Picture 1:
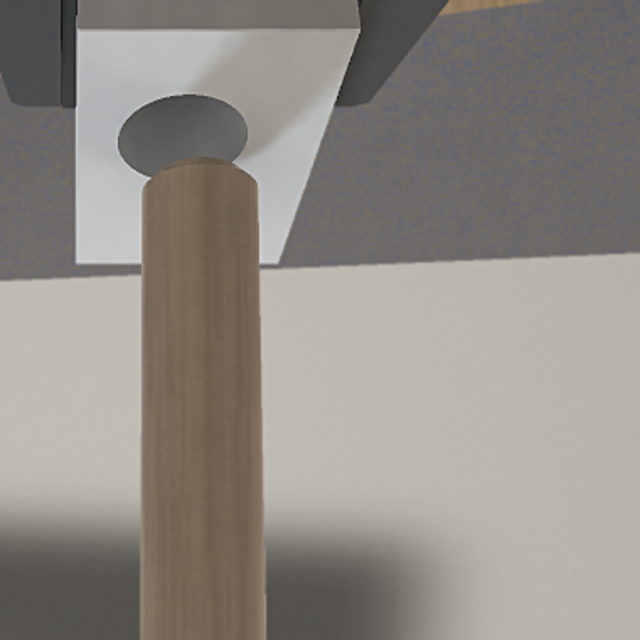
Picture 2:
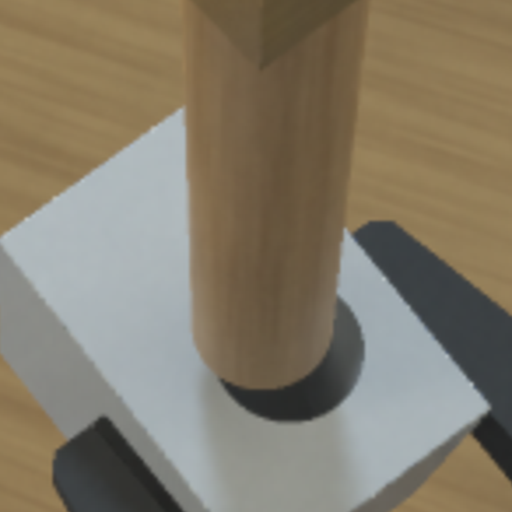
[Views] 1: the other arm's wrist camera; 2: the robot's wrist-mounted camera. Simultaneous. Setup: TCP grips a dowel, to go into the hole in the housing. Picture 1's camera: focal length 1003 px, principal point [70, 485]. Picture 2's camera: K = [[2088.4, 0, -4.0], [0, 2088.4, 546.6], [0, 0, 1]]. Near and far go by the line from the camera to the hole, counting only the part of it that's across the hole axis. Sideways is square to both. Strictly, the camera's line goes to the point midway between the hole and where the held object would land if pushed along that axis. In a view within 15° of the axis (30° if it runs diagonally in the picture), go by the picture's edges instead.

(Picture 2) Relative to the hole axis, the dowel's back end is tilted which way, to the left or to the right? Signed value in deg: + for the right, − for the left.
-9

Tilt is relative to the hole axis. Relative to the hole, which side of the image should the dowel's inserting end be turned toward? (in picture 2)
Left

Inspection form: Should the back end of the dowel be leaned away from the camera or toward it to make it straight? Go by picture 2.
The back end should be leaned 6° toward the camera.
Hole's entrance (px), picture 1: [182, 140]
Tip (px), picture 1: [199, 177]
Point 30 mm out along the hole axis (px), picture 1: [195, 415]
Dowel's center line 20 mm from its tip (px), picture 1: [200, 369]
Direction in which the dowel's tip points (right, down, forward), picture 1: [0.01, -0.99, 0.17]
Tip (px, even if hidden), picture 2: [261, 333]
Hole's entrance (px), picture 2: [288, 348]
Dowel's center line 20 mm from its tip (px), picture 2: [266, 217]
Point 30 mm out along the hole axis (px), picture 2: [344, 229]
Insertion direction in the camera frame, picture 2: [0.01, 0.19, 0.98]
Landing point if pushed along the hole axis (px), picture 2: [257, 343]
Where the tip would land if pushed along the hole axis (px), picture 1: [198, 152]

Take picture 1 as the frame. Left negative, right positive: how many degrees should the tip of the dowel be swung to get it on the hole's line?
-2°

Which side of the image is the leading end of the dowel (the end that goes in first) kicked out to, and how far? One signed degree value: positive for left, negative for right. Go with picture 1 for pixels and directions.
-2°
